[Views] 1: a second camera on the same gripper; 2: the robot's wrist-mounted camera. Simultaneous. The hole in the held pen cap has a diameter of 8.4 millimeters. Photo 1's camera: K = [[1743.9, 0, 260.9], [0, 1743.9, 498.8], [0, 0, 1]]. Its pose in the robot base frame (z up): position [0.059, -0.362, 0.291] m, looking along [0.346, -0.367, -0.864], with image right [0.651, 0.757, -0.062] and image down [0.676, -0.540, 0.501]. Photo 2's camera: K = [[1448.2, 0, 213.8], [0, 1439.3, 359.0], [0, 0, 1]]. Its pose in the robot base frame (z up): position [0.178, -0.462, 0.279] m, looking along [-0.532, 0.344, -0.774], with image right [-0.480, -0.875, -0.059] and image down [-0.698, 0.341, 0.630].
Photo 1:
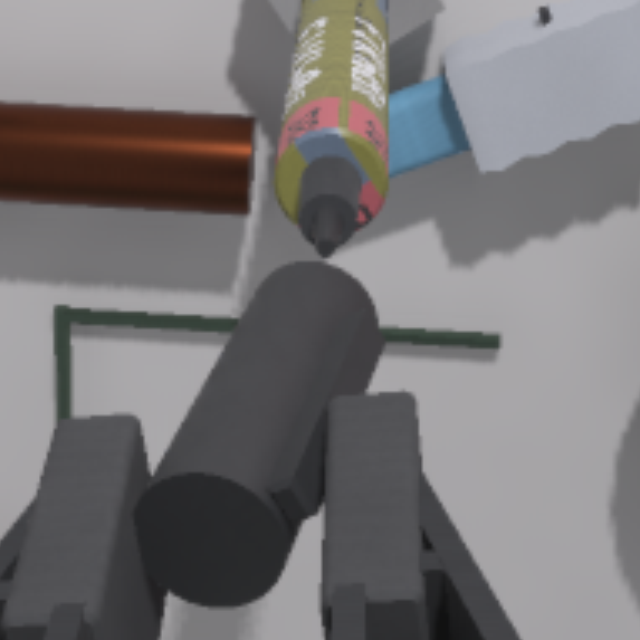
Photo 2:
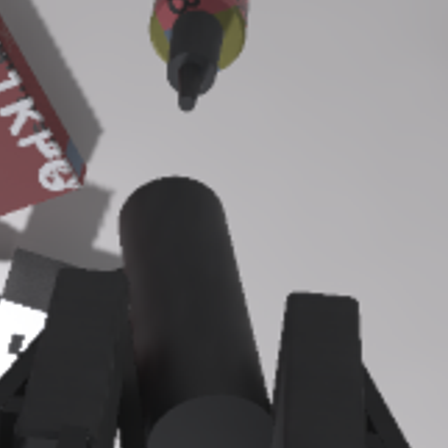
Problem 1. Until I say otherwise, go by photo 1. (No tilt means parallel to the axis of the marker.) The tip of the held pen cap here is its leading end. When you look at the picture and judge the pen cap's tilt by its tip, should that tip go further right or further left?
The tip should go further left.
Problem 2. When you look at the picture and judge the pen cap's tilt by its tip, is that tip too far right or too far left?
The tip is too far right.
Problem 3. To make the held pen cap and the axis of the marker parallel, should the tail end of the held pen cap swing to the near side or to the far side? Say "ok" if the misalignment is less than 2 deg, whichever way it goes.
near side
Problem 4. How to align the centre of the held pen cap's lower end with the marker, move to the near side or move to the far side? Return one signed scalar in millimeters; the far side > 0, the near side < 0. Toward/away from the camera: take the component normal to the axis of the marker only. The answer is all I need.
2.1
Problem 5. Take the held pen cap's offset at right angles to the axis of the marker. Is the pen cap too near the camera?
Yes
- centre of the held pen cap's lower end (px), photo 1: (314, 319)
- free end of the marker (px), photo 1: (325, 248)
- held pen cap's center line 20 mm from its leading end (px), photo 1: (263, 427)
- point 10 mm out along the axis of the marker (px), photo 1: (322, 286)
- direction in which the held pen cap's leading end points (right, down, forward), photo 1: [0.24, -0.52, 0.82]
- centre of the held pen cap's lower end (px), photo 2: (171, 220)
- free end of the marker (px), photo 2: (186, 104)
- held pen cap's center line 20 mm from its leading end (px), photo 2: (191, 329)
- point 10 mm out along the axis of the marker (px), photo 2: (180, 146)
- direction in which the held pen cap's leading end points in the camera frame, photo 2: [-0.12, -0.62, 0.77]
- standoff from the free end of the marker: 22.4 mm
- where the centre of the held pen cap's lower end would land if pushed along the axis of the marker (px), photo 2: (186, 119)
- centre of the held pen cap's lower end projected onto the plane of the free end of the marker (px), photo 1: (322, 229)
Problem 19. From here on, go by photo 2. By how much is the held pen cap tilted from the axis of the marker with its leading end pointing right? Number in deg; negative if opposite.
-10.3
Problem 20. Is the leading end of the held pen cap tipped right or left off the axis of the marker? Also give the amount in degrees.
10.3 deg left
